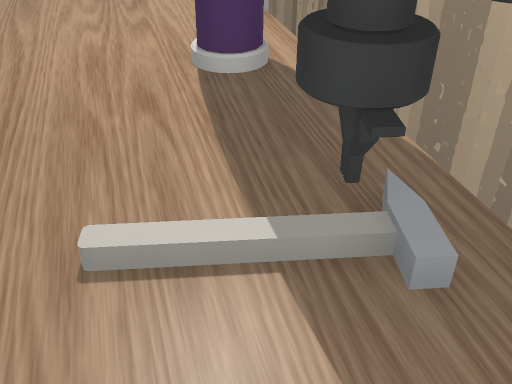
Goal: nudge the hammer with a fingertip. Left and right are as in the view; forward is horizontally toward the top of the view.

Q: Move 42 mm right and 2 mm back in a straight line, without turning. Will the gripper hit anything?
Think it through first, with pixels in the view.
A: Path of the gripper's tip: [349, 175] to [410, 176]
Height above the table: 20 mm to 20 mm
After 19 mm, a finger hits the hammer at [387, 177].
Answer: Yes
